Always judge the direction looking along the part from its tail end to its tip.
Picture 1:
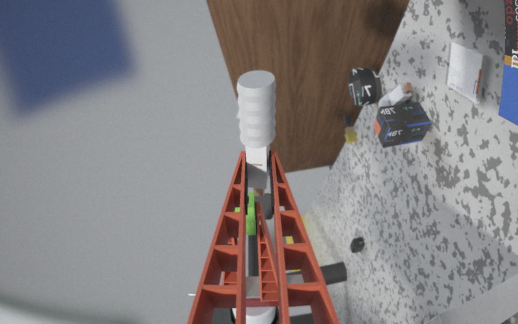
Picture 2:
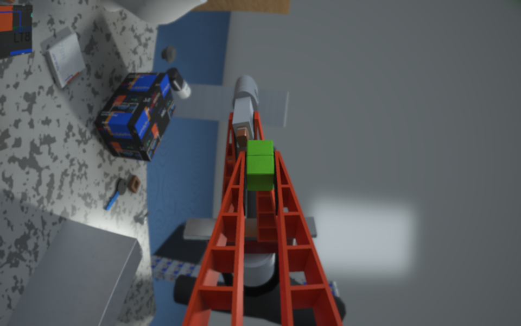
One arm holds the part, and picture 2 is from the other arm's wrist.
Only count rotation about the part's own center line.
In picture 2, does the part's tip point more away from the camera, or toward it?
Toward
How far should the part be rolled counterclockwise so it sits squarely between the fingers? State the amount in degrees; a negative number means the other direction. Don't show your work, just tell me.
9
